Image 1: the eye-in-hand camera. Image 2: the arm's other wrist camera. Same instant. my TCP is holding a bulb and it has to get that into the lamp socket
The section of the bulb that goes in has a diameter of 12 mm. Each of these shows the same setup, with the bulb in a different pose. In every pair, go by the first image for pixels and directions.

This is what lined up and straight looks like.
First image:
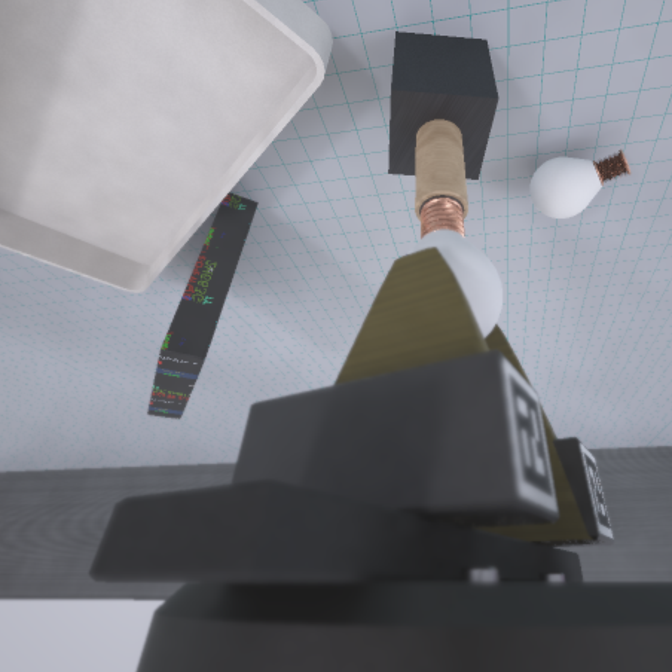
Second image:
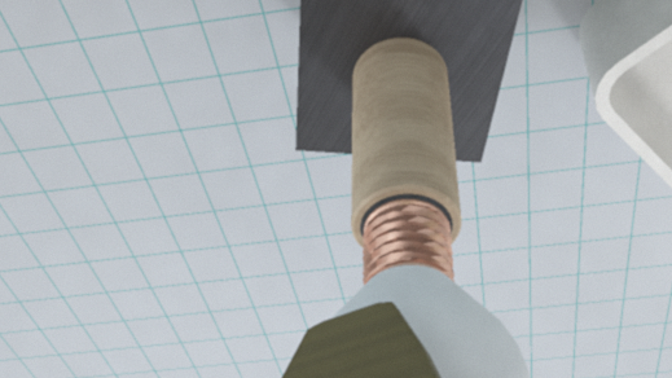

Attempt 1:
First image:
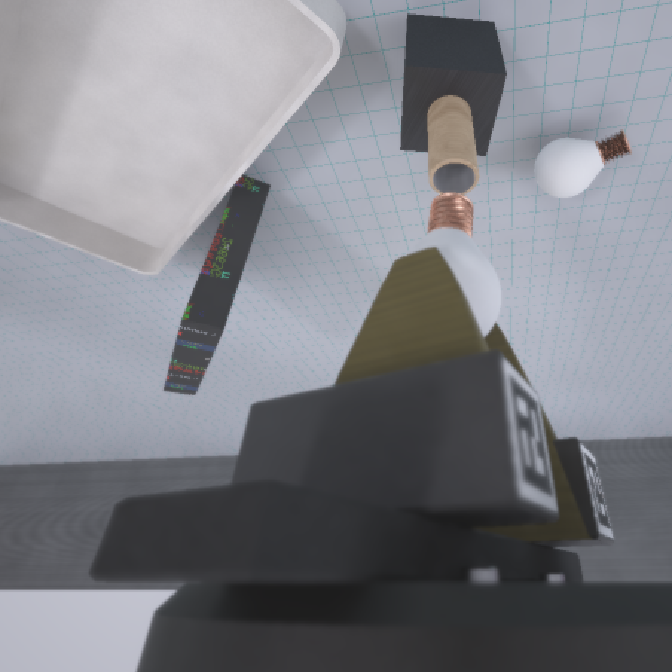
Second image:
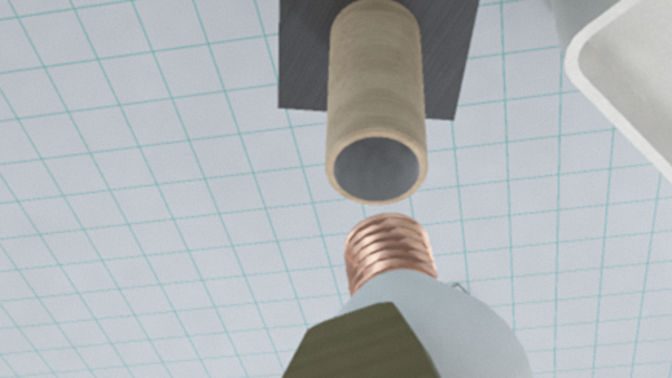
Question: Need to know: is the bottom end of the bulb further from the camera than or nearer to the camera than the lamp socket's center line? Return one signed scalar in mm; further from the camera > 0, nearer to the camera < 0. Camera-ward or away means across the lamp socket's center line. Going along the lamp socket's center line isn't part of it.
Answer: -2.1
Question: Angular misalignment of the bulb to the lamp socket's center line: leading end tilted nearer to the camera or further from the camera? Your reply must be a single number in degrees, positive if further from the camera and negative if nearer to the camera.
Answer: -5.6
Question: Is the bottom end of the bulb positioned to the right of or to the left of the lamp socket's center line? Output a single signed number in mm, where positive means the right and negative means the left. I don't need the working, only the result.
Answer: -0.9
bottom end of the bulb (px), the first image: (452, 205)

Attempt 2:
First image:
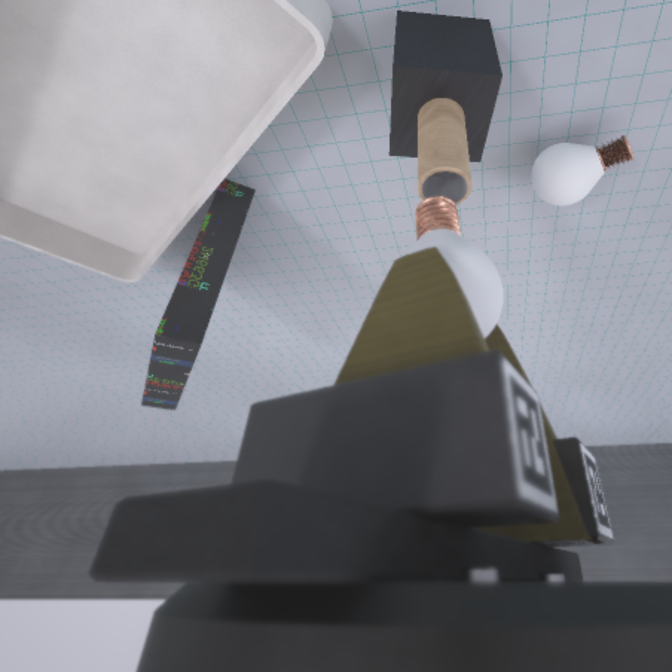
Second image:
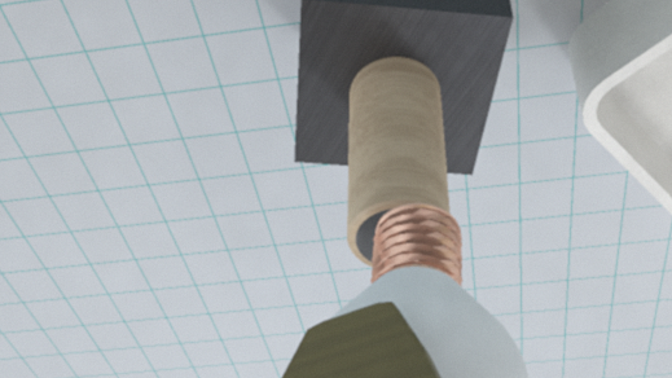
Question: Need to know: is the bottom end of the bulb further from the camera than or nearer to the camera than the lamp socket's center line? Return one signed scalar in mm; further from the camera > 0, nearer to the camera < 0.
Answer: 4.8
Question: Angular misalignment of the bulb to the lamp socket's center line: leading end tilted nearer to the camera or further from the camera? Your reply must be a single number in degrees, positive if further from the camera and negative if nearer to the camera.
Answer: -1.7
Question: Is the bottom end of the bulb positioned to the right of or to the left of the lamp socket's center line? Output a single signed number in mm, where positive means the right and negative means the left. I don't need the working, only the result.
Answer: -2.6
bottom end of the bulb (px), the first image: (436, 210)
